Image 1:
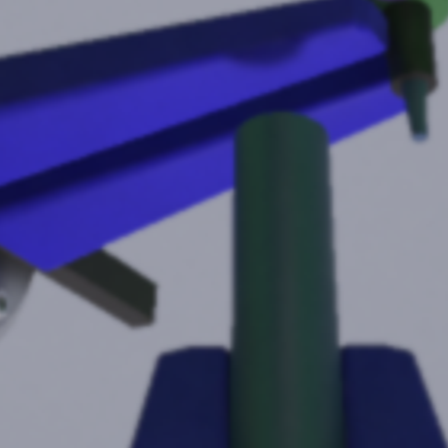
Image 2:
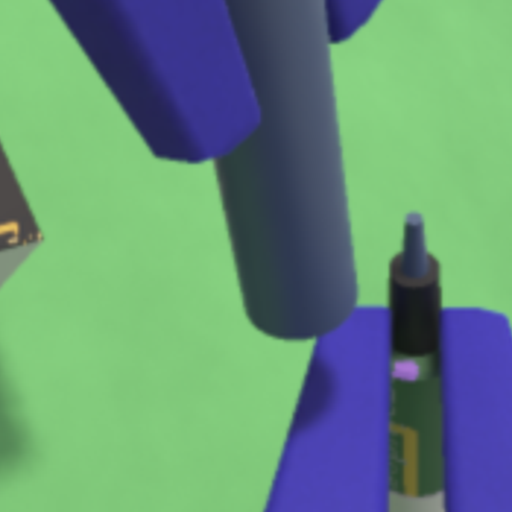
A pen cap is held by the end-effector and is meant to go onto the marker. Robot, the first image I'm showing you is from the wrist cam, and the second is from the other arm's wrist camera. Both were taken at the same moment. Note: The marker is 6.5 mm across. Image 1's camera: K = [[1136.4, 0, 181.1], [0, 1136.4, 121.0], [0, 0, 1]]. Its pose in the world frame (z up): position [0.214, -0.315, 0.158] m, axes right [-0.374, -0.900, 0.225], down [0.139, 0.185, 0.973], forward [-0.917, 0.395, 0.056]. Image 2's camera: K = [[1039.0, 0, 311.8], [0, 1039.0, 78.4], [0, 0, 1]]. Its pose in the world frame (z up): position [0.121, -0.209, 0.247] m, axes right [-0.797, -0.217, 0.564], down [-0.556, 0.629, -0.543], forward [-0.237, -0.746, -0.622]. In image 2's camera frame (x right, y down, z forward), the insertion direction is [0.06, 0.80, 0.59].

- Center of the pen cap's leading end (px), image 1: x=281, y=138
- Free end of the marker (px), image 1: x=420, y=137
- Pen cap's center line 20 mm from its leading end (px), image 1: x=284, y=287
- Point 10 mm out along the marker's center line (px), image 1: x=428, y=209
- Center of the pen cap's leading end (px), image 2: x=301, y=297
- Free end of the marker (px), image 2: x=414, y=218
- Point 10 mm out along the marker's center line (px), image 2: x=413, y=148
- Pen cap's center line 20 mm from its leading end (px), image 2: x=275, y=141
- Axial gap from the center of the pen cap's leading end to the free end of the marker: 1.8 mm
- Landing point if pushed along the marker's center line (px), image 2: x=302, y=309
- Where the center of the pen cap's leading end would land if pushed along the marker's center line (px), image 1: x=280, y=126

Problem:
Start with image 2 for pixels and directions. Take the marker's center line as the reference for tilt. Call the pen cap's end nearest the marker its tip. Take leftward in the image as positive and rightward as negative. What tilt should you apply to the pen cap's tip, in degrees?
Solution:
3°

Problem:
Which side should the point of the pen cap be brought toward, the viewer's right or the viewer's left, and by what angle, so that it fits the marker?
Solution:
The viewer's left, 3°

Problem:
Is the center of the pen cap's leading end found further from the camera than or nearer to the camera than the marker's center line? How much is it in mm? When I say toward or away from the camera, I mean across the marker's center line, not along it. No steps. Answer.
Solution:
Nearer, 12.2 mm

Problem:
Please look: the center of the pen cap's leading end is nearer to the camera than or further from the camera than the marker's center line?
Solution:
Nearer
